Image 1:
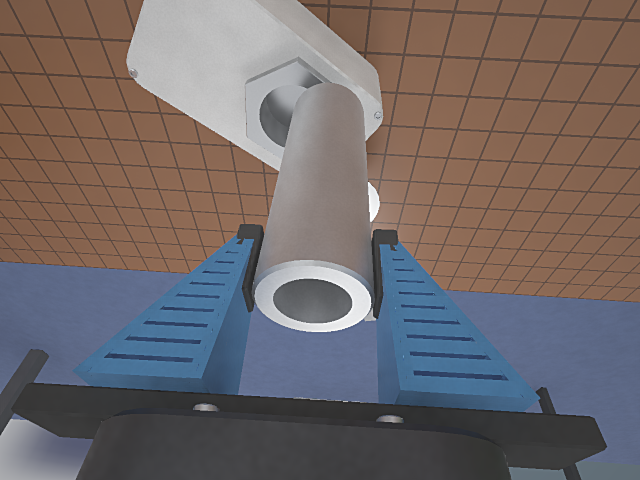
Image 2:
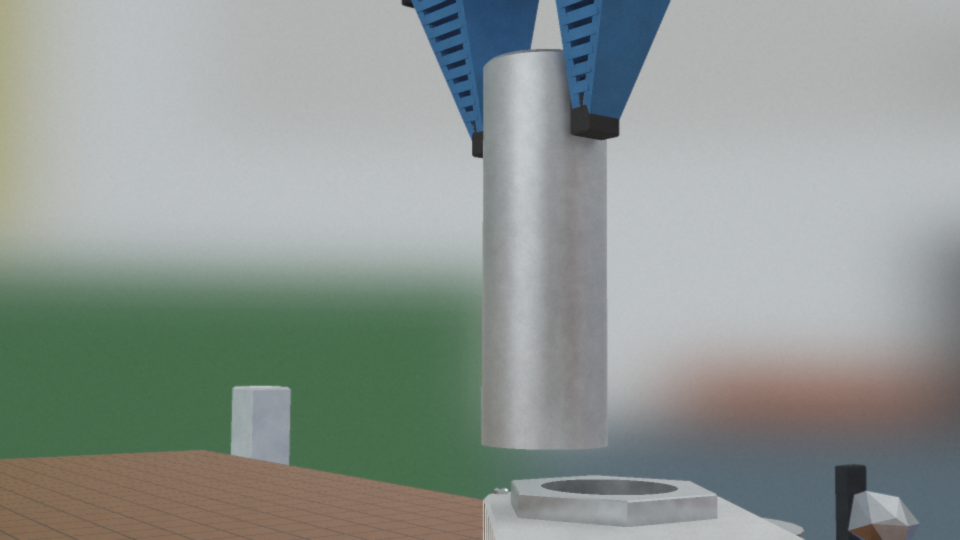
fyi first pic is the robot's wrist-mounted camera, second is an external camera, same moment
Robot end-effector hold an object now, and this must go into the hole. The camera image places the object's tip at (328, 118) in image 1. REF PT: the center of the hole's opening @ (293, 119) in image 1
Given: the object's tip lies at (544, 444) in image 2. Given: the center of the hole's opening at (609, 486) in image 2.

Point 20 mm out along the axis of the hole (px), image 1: (289, 139)
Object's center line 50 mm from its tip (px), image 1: (323, 179)
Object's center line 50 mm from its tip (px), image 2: (544, 265)
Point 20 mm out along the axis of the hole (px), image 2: (608, 411)
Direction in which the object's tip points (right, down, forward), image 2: [-0.01, 1.00, -0.08]
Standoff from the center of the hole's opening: 10.3 mm
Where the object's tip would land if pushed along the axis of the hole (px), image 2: (544, 481)
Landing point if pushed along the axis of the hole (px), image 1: (329, 108)
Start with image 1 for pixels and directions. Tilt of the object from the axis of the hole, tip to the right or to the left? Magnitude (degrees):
0.0 degrees
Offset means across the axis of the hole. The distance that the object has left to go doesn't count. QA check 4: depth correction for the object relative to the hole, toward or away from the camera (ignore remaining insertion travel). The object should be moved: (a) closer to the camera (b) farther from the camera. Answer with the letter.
b
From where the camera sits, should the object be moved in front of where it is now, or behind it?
behind
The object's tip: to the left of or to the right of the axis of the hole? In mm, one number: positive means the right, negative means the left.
17.5
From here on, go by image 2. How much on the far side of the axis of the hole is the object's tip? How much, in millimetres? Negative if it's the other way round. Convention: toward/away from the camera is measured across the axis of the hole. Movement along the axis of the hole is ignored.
9.2
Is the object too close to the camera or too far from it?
Too far
